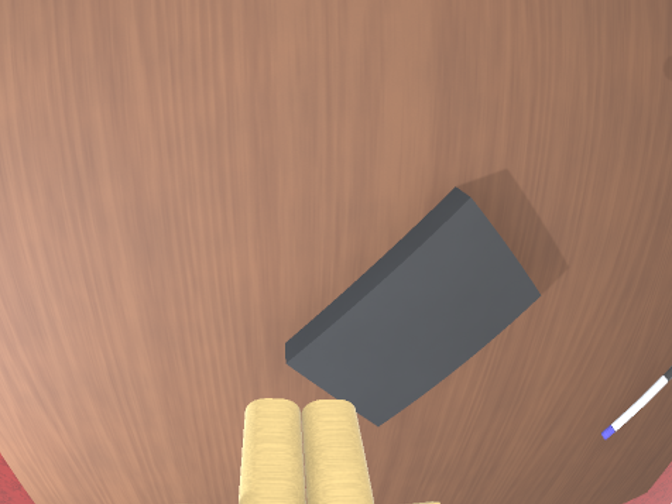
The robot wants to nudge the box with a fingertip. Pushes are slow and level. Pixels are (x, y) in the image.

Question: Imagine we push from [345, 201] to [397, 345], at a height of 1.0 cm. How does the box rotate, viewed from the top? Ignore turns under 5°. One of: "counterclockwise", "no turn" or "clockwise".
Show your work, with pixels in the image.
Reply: In the image, it goes mostly down.
The center of mass is at [417, 321].
The push's line passes left of the center of mass.
Pushing down, left of the center of mass, turns it counterclockwise.
Answer: counterclockwise
